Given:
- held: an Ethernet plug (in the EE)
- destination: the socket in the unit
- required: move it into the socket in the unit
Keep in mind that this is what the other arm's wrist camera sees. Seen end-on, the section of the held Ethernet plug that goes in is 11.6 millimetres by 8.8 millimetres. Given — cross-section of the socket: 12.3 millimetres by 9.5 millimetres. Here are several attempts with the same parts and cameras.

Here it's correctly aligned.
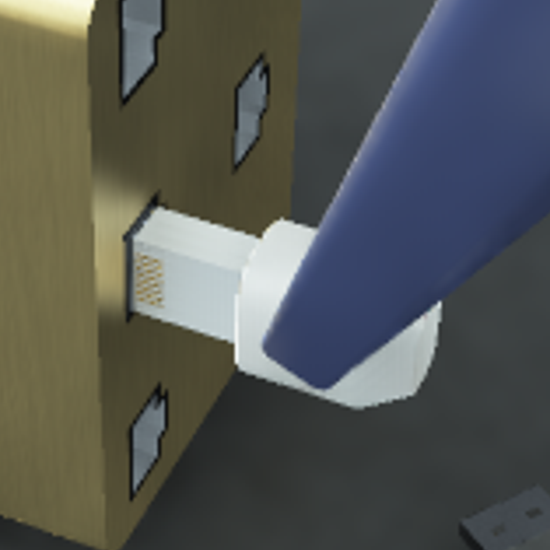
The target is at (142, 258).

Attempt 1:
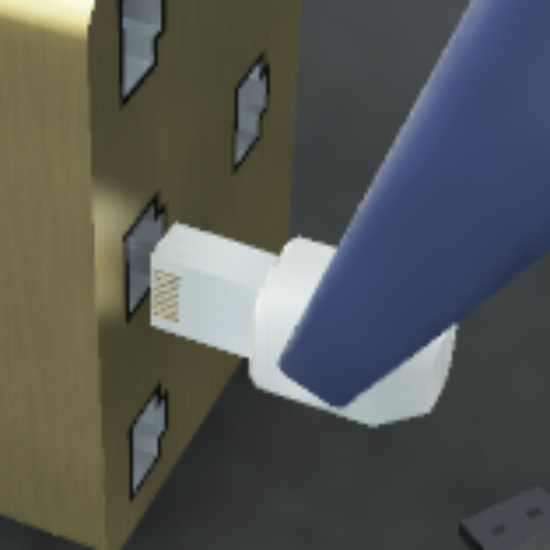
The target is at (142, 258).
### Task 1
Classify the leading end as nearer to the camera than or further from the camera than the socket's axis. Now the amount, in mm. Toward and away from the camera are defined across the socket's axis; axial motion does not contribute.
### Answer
further, 1.3 mm
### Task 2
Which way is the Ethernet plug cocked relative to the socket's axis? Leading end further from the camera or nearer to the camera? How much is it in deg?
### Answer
nearer, 0.3 degrees
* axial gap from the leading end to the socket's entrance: 2.5 mm

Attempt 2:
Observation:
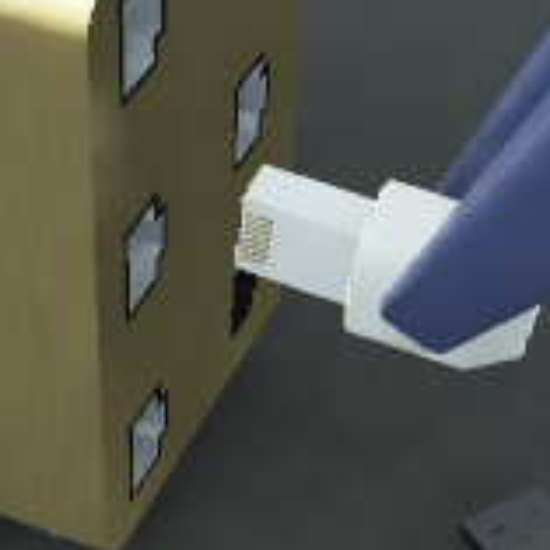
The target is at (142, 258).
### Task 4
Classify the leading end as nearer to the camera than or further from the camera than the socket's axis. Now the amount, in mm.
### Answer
further, 0.7 mm
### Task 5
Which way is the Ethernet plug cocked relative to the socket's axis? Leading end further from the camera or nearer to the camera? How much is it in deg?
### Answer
nearer, 6.2 degrees
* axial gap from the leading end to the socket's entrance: 11.0 mm

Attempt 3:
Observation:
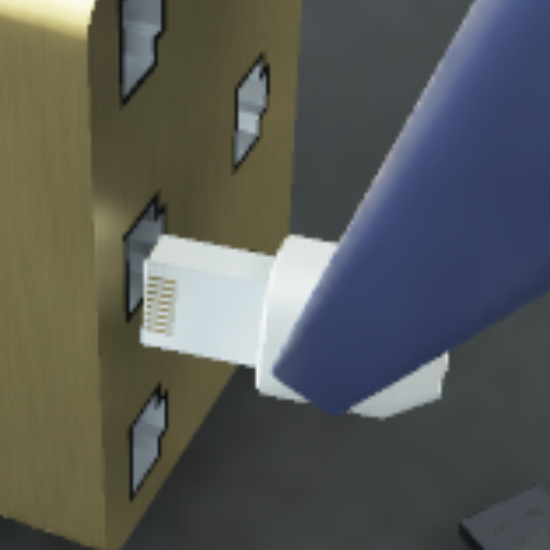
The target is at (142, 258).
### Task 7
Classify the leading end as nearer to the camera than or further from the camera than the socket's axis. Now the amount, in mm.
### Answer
nearer, 2.6 mm
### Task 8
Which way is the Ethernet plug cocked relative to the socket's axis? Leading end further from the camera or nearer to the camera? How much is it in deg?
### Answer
nearer, 7.6 degrees
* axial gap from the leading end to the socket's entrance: 3.1 mm

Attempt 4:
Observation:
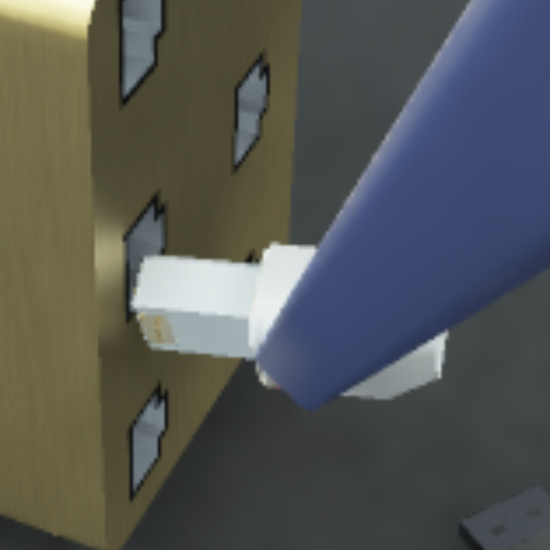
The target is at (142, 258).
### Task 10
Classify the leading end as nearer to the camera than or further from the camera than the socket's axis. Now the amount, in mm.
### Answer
further, 1.3 mm
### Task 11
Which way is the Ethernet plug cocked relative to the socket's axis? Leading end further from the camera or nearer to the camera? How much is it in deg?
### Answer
nearer, 4.6 degrees
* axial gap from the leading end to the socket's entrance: 1.7 mm

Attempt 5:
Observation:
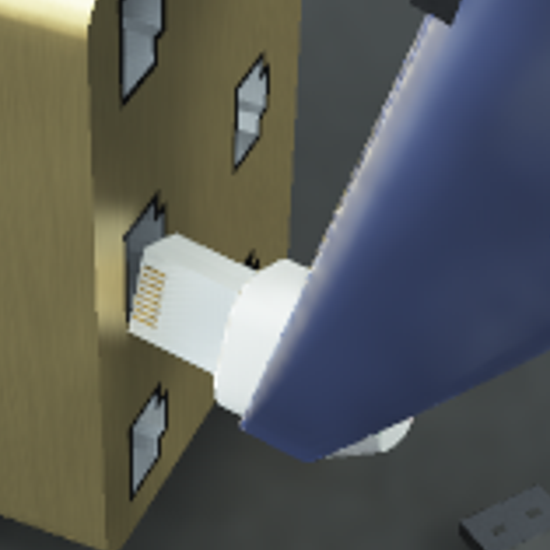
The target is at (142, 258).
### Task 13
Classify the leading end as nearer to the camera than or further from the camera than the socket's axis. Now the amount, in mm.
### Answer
further, 2.6 mm
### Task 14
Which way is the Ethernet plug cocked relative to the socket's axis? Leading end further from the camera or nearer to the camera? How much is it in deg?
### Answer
further, 7.8 degrees
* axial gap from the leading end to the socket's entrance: 1.0 mm

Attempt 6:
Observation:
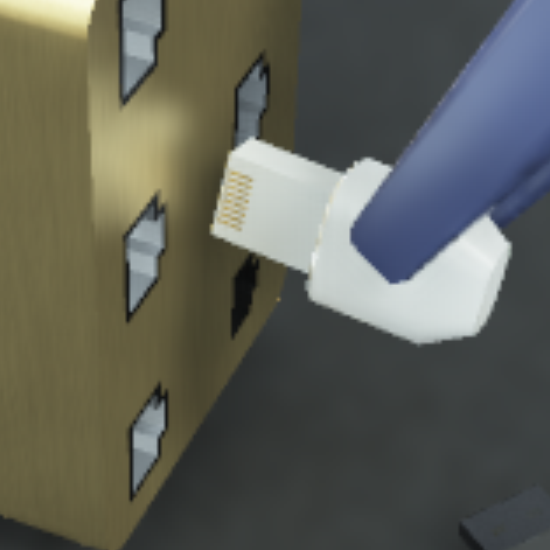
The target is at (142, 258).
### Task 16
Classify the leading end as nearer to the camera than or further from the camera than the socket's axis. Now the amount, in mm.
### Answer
further, 13.8 mm
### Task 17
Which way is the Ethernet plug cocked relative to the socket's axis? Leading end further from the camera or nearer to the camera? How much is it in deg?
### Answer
nearer, 0.3 degrees
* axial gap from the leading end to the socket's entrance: 3.6 mm

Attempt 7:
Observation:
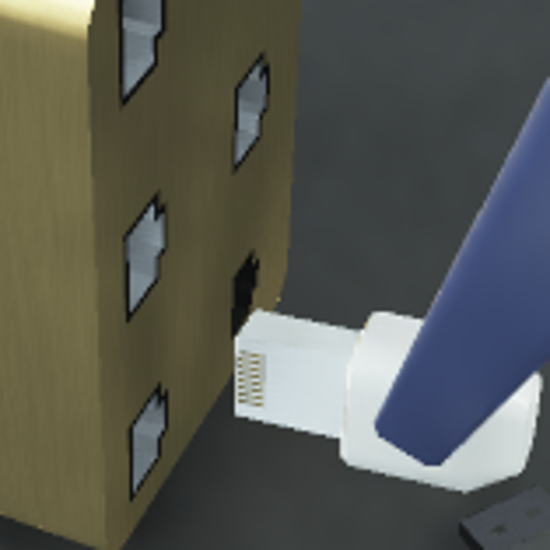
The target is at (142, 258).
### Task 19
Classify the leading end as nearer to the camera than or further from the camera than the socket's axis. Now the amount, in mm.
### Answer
further, 8.1 mm
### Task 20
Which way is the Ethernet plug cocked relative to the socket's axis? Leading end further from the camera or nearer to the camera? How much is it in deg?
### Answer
nearer, 0.5 degrees
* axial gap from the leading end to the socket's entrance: 13.9 mm
